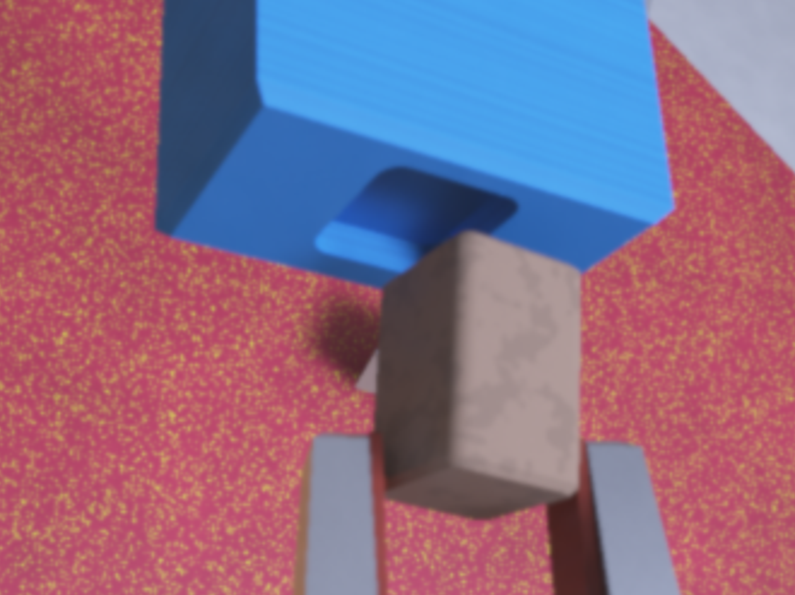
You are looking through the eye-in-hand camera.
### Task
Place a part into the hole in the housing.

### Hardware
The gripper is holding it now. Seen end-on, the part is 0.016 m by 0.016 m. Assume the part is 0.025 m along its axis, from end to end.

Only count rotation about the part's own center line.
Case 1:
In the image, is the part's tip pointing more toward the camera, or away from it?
Away

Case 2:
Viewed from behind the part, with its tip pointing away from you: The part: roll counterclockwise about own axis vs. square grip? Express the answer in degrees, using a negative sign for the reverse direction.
-21.8

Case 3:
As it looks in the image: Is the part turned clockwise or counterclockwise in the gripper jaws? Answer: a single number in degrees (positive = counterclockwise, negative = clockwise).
-21.8

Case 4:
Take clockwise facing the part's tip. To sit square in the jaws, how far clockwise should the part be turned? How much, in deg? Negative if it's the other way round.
21.8

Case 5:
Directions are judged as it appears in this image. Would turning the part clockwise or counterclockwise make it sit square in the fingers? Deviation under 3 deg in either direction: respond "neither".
Counterclockwise
